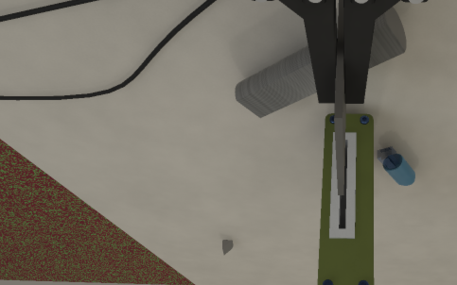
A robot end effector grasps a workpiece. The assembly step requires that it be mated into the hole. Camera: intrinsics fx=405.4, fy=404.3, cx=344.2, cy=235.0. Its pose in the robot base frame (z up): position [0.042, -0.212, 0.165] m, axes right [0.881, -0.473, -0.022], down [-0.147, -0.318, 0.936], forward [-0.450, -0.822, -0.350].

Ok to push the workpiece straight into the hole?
Yes. It's lined up and straight, so slide it straight in.

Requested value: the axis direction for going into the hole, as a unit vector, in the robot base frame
[-0.47, -0.88, 0.00]

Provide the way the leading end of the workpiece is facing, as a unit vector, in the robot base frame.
[-0.47, -0.88, 0.00]

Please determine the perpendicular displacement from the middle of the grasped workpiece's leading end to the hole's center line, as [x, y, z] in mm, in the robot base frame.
[0.1, -0.1, 0.1]

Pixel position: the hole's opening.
(343, 182)

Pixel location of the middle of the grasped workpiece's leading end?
(342, 142)

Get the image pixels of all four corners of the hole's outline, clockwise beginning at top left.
(341, 139), (347, 139), (345, 228), (338, 228)

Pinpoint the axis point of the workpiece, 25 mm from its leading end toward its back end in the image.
(341, 108)

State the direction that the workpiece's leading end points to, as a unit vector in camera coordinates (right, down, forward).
[0.01, 0.35, 0.94]

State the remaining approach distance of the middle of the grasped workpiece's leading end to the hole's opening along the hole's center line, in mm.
39.4 mm

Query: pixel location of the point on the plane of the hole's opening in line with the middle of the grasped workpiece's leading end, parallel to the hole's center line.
(343, 182)

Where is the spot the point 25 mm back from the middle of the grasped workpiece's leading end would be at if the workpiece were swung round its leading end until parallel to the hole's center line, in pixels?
(341, 108)
